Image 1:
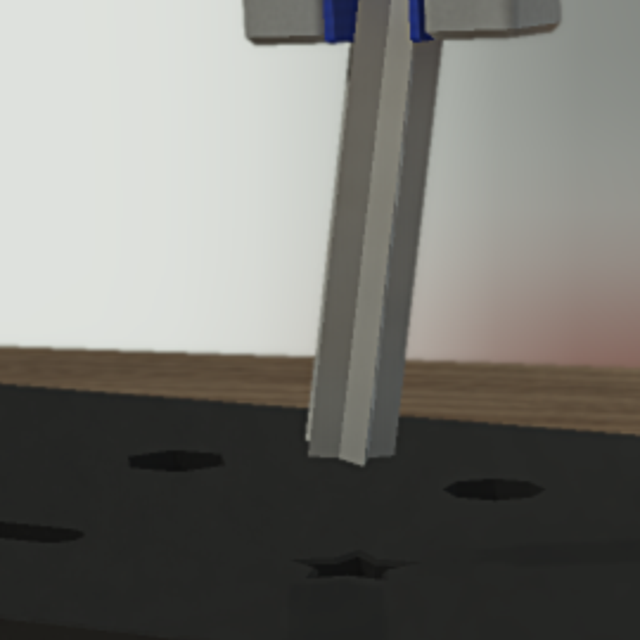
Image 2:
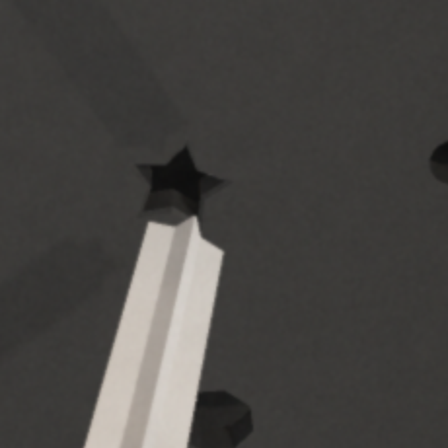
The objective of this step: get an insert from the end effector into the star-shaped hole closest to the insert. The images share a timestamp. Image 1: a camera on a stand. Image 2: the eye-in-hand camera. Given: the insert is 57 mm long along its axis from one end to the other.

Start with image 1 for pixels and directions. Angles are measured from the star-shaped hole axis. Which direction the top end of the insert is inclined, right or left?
It is inclined to the right.

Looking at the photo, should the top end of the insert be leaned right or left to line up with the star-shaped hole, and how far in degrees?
Left, 7°

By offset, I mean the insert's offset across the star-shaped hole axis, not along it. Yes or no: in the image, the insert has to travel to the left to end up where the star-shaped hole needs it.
No

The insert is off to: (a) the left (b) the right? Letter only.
a

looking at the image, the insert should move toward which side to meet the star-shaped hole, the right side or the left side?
the right side

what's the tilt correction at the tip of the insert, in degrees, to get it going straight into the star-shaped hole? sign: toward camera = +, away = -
+5°

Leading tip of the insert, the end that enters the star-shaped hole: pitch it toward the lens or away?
Toward the lens

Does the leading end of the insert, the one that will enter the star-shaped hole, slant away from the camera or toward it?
away
